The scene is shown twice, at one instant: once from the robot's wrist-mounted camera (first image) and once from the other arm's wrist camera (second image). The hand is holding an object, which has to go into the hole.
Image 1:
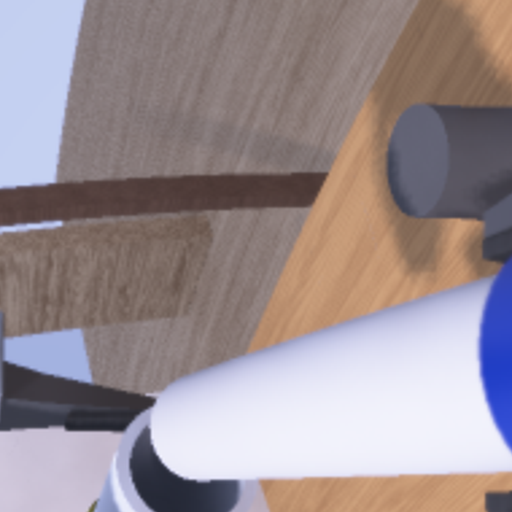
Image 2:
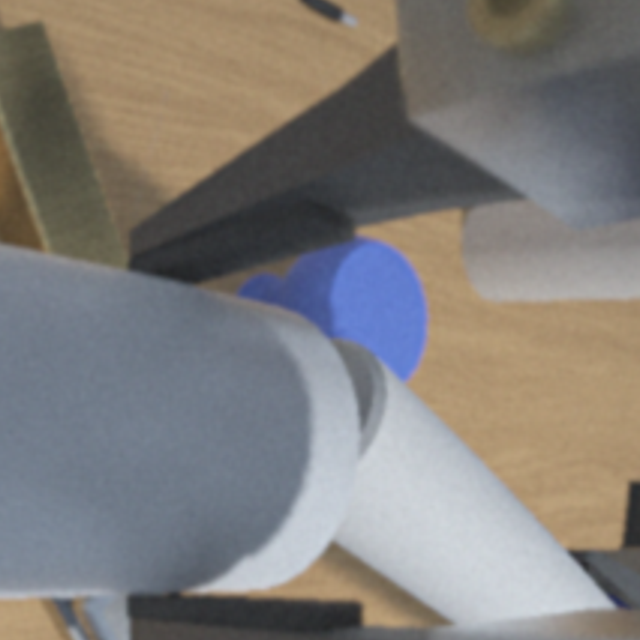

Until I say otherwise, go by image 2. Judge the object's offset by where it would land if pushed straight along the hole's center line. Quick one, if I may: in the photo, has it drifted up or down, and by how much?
Up, 4 mm

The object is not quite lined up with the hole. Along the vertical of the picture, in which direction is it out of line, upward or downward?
Upward

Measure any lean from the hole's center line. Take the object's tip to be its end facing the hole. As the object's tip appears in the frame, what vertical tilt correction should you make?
Tip tilted down

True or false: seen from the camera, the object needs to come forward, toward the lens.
True
